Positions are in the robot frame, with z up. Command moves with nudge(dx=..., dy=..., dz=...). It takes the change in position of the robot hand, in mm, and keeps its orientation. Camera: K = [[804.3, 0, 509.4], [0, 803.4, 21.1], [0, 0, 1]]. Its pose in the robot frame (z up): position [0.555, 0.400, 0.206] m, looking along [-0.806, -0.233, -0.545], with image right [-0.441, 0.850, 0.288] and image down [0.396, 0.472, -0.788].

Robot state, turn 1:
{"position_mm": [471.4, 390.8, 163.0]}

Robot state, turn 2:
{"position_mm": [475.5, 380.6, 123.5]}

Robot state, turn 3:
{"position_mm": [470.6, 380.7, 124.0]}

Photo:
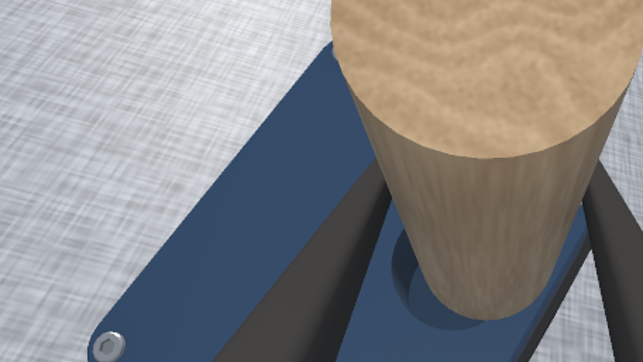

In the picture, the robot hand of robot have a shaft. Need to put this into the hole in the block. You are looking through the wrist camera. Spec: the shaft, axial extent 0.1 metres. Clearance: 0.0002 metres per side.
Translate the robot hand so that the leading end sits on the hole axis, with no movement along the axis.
nudge(dx=3.1, dy=-5.9, dz=-1.9)
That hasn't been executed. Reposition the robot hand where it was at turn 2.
nudge(dx=4.9, dy=-0.1, dz=-0.5)
